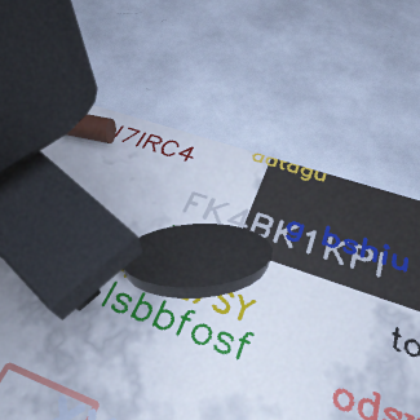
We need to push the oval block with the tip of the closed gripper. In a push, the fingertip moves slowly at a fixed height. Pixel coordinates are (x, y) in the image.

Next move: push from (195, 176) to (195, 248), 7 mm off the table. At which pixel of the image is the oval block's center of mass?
(197, 260)

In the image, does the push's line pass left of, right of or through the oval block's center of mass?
Through it

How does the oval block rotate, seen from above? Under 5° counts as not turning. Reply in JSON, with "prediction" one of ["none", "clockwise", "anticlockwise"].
{"prediction": "none"}
